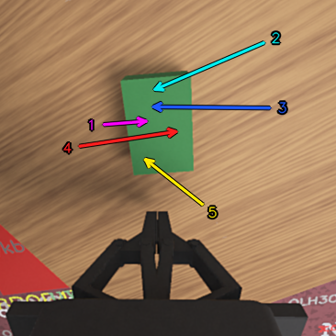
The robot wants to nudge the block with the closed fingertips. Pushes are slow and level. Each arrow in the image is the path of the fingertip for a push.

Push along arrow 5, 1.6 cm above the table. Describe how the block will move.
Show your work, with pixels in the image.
The push goes from (202, 204) to (145, 159).
In the image, it goes mostly left.
The center of mass is at (159, 123).
The push's line passes below the center of mass.
Pushing left, below the center of mass, turns it clockwise.
Answer: It slides, and turns clockwise by about 15° (seen from above).
